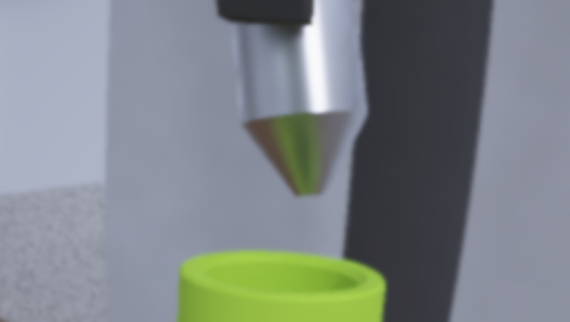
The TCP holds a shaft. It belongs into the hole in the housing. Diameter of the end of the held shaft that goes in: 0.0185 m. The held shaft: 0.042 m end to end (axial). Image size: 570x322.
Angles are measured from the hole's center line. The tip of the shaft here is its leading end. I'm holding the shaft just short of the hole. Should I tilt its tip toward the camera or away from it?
Away from the camera.
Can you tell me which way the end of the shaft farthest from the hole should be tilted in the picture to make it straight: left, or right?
Right
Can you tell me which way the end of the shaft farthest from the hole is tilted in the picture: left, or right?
Left
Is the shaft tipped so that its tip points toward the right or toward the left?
Its tip points toward the right.
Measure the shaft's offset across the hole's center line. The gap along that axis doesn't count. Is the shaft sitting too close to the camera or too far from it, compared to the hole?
Too far
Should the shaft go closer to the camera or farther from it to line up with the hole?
Closer
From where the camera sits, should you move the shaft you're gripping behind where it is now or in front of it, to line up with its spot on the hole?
In front
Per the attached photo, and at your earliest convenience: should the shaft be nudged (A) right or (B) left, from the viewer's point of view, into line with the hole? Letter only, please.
B
